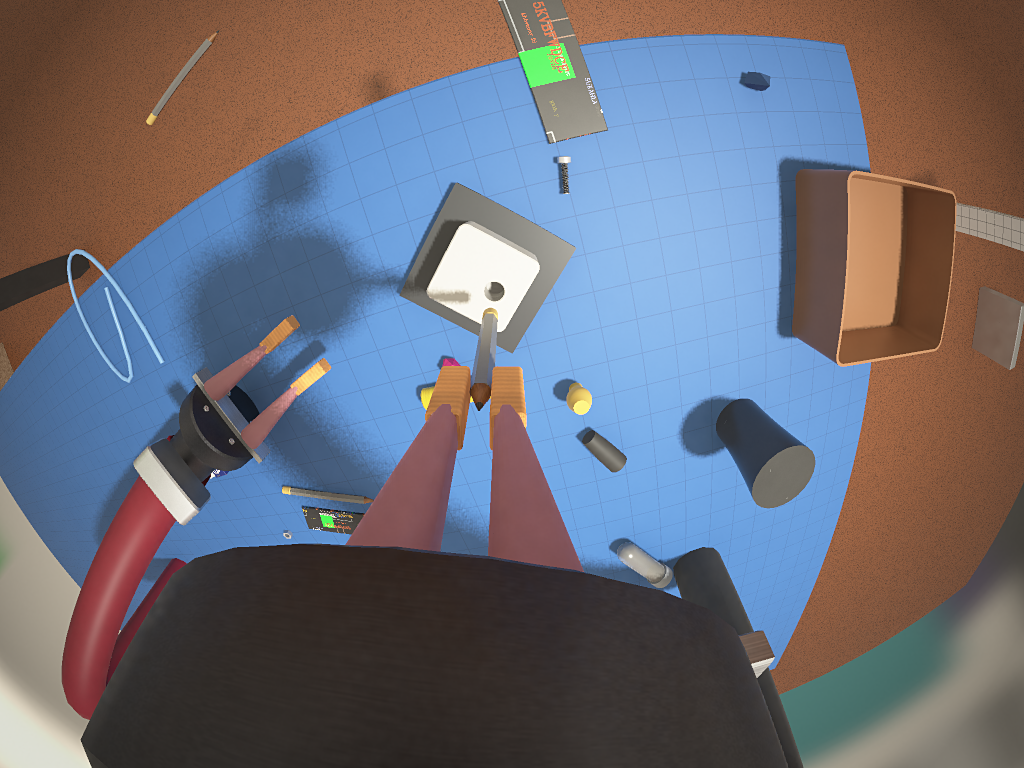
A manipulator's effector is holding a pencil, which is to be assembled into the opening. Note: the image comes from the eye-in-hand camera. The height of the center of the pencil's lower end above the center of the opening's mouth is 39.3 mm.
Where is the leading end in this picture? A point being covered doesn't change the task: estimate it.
(490, 314)
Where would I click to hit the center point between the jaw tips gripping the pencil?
(481, 382)
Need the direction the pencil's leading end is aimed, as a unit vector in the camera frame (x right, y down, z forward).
[0.00, -0.43, 0.90]
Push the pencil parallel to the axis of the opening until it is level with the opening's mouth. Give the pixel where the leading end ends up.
(493, 297)
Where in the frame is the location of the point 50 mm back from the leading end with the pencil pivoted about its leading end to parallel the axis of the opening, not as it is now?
(484, 346)
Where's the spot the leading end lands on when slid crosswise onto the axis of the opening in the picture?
(491, 307)
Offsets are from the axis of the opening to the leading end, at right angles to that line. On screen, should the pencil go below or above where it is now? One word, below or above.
above
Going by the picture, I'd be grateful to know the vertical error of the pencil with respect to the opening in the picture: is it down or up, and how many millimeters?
Down, 3.7 mm
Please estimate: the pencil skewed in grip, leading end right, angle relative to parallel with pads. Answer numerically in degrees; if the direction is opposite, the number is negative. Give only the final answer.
0
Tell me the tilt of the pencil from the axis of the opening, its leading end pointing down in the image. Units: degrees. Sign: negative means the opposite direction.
0
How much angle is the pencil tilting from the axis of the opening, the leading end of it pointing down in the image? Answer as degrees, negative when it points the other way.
0
